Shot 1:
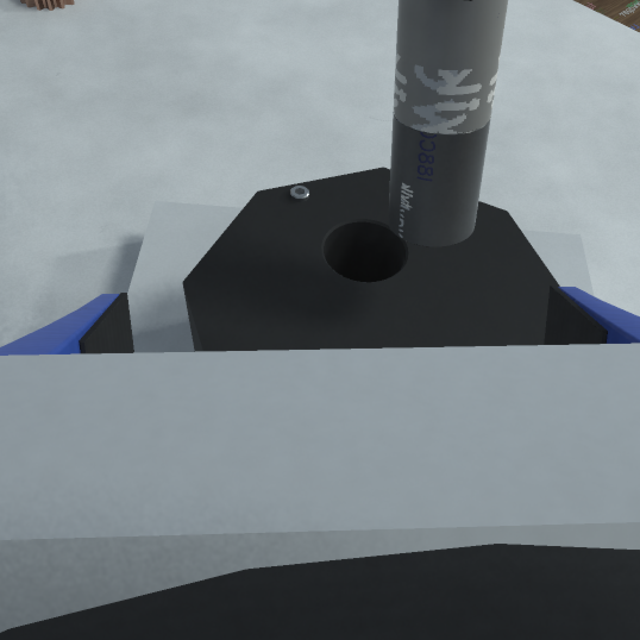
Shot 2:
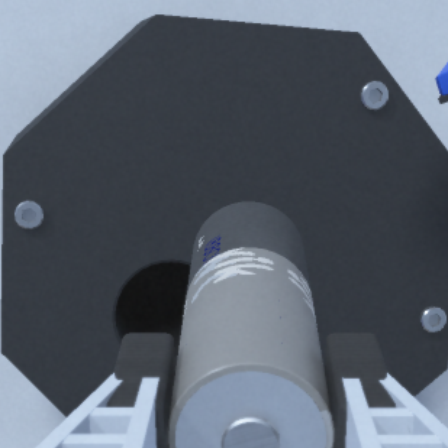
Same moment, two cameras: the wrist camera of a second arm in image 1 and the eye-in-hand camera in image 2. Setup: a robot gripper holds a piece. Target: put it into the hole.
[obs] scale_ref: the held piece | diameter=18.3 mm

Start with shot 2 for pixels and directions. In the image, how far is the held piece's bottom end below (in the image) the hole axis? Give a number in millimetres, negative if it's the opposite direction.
-16
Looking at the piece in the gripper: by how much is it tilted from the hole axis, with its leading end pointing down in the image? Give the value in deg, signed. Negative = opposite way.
-7.4
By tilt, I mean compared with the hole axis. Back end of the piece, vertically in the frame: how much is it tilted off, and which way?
7.4°, down
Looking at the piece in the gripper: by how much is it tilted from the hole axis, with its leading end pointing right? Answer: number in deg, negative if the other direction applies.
8.7
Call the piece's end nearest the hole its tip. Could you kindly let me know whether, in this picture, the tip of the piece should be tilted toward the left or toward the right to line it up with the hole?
The tip should be tilted toward the left.
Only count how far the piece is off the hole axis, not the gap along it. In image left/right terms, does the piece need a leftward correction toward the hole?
Yes
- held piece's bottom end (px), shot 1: (431, 223)
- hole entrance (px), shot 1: (365, 249)
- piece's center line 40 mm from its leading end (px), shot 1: (450, 27)
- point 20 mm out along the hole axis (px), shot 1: (373, 188)
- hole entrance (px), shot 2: (170, 316)
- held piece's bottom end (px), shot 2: (248, 255)
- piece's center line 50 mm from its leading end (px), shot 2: (249, 382)
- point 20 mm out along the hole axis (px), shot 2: (180, 344)
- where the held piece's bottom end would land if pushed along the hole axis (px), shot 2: (227, 230)
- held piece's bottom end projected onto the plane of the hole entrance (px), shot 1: (413, 299)
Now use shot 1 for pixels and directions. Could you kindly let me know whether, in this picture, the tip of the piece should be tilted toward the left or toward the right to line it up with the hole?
The tip should be tilted toward the left.
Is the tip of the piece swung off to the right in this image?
Yes.
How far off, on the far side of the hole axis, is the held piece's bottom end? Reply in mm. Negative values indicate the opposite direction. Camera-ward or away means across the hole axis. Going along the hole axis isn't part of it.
-14
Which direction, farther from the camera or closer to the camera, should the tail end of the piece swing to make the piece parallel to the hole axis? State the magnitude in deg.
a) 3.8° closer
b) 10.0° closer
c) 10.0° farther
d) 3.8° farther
b
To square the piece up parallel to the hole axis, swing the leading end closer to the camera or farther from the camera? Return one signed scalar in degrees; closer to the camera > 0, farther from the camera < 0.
-10.0
